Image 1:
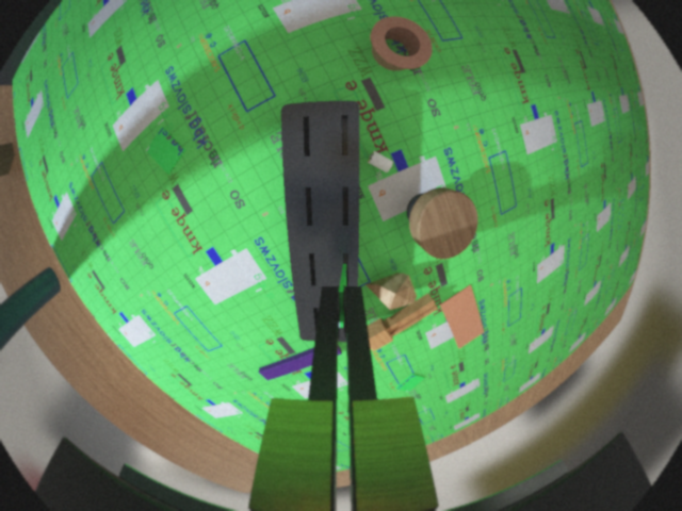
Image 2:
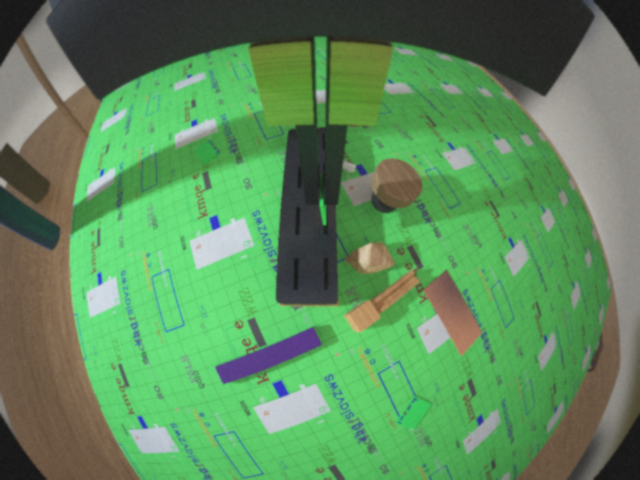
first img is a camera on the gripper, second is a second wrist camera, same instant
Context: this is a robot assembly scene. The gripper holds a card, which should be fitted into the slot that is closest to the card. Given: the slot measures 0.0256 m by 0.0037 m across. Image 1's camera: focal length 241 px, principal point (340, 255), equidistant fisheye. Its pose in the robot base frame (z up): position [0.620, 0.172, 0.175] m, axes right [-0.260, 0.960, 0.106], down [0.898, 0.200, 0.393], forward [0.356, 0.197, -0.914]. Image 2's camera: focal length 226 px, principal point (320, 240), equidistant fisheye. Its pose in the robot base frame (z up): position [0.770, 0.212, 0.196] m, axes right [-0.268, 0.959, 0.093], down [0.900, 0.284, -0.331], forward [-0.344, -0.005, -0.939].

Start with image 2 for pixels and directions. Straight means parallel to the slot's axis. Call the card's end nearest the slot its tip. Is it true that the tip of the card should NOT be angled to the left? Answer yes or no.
no
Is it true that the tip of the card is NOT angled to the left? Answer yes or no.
yes
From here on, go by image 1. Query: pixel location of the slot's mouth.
(345, 270)
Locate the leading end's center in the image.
(344, 280)
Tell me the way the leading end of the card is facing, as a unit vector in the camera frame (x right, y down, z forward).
[0.07, -0.40, 0.91]
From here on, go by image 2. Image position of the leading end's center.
(324, 210)
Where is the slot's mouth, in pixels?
(325, 220)
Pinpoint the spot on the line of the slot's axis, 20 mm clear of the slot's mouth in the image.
(325, 209)
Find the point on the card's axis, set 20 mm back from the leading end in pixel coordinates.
(322, 197)
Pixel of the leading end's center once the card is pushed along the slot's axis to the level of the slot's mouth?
(325, 219)
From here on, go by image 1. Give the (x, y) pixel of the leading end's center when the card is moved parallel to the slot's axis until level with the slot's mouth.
(345, 269)
